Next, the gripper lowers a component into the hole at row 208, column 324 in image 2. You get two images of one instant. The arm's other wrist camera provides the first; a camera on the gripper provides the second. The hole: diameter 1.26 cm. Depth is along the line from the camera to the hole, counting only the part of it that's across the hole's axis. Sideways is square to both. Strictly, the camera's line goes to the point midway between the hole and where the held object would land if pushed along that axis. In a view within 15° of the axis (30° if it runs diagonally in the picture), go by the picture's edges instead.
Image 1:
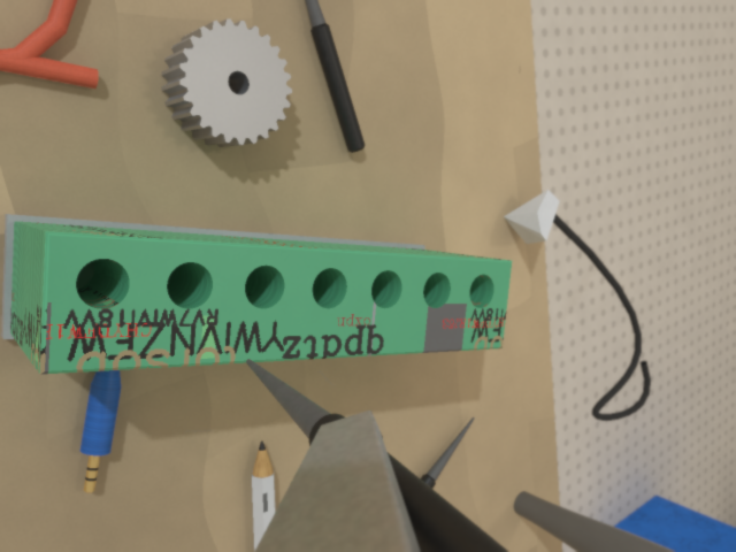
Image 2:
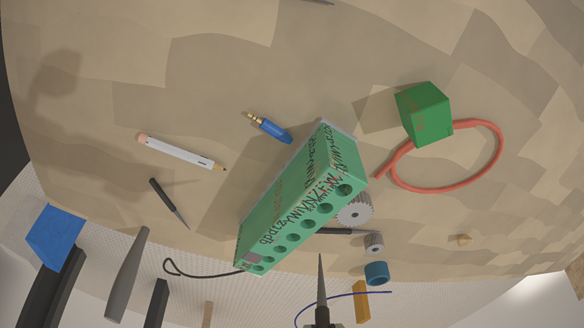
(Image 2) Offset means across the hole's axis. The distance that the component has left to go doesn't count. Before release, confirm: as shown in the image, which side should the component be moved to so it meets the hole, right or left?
Right
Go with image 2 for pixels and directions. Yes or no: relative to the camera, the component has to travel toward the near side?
No
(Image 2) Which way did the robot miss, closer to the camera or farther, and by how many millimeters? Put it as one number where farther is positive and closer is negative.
-9 mm
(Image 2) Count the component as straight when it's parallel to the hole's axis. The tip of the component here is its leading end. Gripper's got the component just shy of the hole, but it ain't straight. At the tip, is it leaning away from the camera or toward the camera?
Away
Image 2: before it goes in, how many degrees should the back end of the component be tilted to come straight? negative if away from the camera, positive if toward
-7°
